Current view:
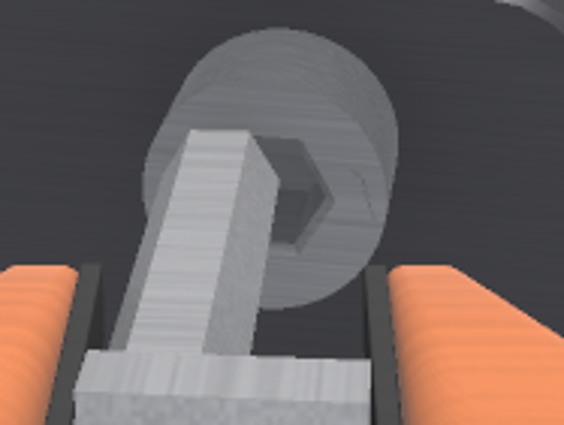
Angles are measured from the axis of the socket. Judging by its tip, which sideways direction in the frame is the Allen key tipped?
Left

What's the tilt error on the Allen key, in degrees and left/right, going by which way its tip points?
4° left

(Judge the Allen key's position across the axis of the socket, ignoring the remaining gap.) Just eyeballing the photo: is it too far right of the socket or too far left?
It's too far left.

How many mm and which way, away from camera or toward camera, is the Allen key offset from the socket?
1 mm toward the camera.

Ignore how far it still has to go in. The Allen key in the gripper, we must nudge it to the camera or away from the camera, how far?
Away from the camera, 1 mm.
